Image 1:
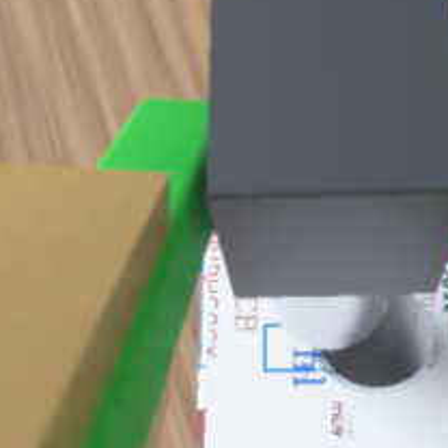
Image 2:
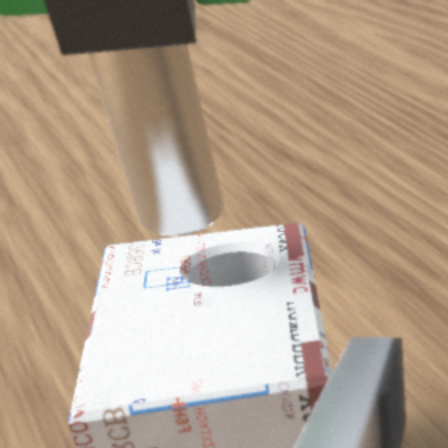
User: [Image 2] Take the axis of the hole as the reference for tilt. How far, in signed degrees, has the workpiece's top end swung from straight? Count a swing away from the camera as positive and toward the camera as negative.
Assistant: -9°

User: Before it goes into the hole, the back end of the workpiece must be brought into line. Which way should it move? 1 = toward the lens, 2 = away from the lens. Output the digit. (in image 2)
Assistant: 2

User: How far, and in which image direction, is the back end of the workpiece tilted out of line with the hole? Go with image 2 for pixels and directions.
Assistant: 2° to the left

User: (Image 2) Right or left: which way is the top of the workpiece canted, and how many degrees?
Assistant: Left, 2 degrees

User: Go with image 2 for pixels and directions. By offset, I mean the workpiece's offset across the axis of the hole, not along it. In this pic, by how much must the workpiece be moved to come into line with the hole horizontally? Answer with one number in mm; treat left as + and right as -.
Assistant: -8.8 mm

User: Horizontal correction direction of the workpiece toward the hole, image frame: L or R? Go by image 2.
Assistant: R

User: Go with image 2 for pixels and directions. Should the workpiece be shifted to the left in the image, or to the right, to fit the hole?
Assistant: It should be shifted to the right.
